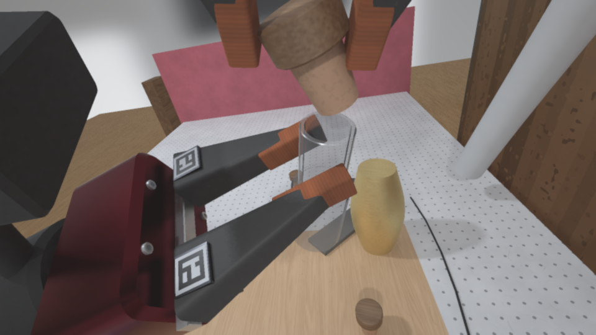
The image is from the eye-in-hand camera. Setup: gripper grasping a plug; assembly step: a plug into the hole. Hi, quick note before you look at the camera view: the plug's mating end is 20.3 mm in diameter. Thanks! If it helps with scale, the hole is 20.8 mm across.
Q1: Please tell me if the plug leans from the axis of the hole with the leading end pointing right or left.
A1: Right

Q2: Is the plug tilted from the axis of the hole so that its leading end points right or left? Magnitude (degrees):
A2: 29° right

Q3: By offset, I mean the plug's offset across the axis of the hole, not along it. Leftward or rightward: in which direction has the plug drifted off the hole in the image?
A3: Rightward

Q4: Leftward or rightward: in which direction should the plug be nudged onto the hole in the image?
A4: Leftward
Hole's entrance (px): (327, 126)
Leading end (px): (337, 101)
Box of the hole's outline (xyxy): [304, 112, 351, 141]
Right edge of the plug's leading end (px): (358, 94)
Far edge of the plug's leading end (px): (338, 90)
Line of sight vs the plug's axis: 61°
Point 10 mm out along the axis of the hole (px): (330, 106)
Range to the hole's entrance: 11.4 cm
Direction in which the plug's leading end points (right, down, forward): [0.47, 0.65, 0.60]
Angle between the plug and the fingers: 35°
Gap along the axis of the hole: 12.4 mm
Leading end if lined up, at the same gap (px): (330, 101)
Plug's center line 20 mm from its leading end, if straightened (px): (344, 50)
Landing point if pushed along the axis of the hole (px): (333, 126)
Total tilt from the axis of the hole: 29°
